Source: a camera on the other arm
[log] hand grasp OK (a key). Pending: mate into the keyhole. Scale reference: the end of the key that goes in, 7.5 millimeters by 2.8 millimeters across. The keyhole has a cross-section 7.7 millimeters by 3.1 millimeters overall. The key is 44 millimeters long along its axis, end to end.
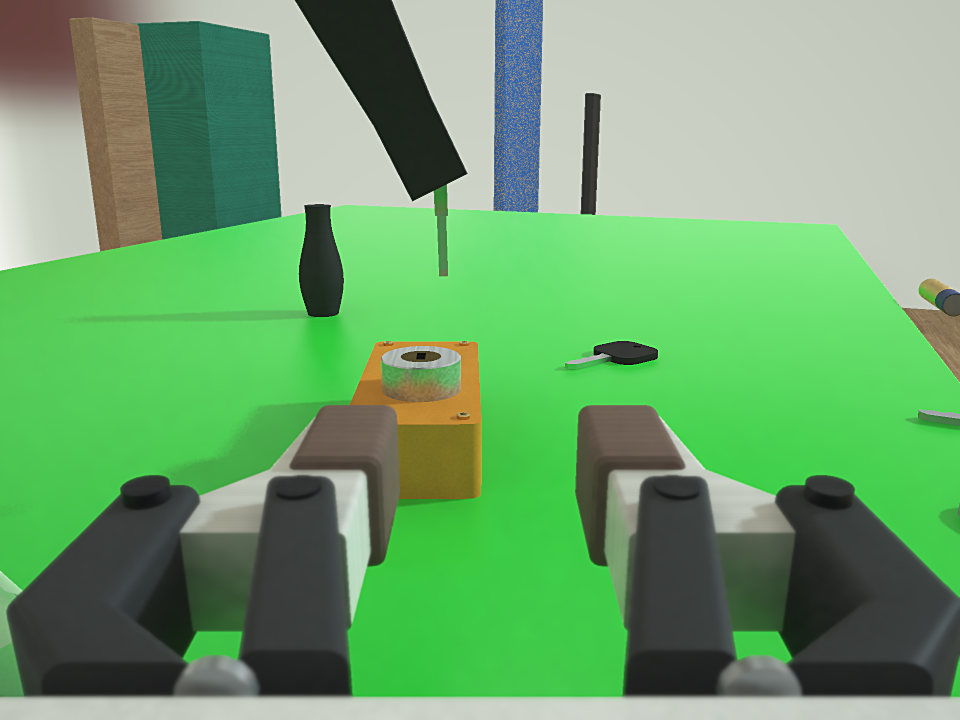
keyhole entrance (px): (421, 356)
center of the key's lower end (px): (443, 275)
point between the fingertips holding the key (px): (440, 182)
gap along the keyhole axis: 29.2 mm
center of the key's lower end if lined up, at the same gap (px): (419, 269)
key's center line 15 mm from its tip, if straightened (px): (443, 226)
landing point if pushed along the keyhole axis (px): (444, 365)

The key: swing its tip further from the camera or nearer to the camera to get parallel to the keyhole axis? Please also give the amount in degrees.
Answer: nearer, 7.9°

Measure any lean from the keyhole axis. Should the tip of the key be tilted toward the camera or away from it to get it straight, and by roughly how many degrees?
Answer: Toward the camera, 7.9°

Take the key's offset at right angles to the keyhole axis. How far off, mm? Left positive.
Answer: -7.6 mm

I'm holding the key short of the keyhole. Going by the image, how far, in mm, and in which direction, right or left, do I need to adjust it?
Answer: 7.6 mm, left

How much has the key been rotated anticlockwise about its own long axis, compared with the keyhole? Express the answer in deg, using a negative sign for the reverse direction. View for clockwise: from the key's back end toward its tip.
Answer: 1.8

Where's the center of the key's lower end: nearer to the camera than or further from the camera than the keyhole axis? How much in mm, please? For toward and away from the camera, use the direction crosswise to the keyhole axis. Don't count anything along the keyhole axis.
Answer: nearer, 10.6 mm

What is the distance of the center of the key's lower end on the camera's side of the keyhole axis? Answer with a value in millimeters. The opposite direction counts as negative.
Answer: 10.6

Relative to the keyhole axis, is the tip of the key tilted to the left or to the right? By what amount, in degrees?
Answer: right, 1.5°

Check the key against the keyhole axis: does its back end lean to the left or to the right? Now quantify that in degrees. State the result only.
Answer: left, 1.5°
